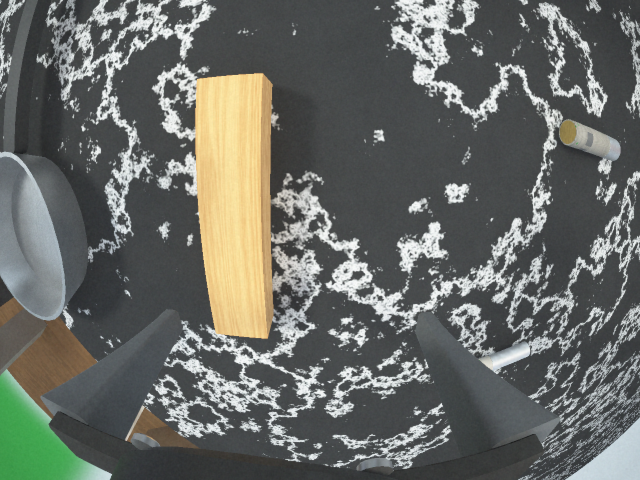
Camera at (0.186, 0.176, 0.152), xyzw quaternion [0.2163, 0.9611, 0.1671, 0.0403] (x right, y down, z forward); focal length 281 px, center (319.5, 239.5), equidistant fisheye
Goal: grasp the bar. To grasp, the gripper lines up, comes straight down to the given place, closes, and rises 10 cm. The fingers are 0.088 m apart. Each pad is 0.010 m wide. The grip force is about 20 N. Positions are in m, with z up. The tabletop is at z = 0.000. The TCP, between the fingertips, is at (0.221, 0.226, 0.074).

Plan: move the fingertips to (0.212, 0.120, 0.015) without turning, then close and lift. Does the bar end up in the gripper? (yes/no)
no

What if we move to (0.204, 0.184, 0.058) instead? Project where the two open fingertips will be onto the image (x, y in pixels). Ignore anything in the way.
(170, 192) and (411, 187)

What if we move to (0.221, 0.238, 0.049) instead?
(216, 309) and (408, 309)
